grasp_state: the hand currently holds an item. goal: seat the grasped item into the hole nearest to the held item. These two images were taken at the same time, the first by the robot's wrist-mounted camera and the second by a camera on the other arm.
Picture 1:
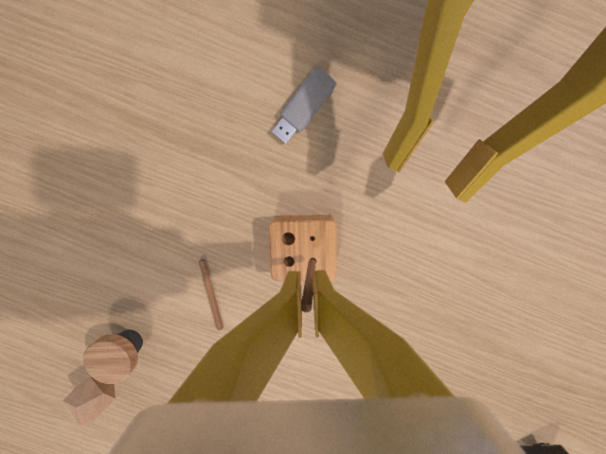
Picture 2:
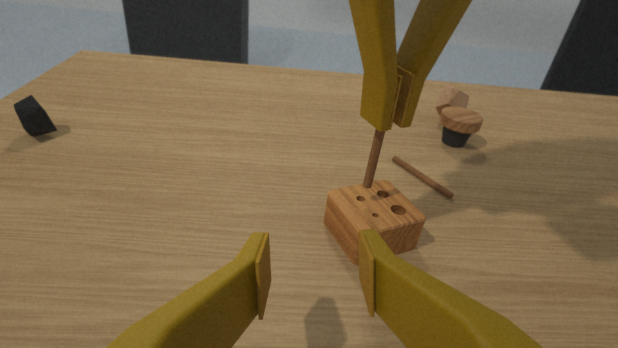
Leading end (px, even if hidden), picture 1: [312, 262]
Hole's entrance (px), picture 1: [312, 261]
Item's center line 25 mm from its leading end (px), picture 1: [310, 278]
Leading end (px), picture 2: [366, 186]
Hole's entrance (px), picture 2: [360, 198]
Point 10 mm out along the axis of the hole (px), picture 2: [363, 184]
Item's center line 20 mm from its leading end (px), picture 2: [374, 155]
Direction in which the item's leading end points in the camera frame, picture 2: [-0.12, 0.85, 0.52]
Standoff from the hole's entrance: 10.2 mm
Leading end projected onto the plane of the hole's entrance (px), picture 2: [363, 201]
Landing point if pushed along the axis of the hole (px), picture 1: [312, 257]
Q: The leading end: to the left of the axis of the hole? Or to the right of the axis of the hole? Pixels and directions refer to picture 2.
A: Right
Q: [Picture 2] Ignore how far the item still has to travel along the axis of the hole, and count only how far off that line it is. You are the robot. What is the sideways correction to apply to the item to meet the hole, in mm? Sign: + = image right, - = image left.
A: -1.9 mm
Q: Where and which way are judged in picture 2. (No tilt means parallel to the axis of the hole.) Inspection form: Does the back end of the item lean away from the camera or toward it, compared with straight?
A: The back end leans 2° away from the camera.
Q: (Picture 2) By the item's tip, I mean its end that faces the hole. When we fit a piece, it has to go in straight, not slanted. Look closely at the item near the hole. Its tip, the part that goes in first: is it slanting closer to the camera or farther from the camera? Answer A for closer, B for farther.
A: A
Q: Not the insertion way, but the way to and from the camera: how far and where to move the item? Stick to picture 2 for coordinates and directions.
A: 2.0 mm farther from the camera
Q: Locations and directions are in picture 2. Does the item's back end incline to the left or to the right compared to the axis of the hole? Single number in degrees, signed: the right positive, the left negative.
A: 1
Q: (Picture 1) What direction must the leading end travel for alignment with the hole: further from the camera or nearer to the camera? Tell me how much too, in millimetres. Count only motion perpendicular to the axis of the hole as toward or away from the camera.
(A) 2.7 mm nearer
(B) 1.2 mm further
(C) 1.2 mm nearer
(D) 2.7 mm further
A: D
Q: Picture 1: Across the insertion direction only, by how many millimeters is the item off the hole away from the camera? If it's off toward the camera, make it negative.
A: -2.7 mm
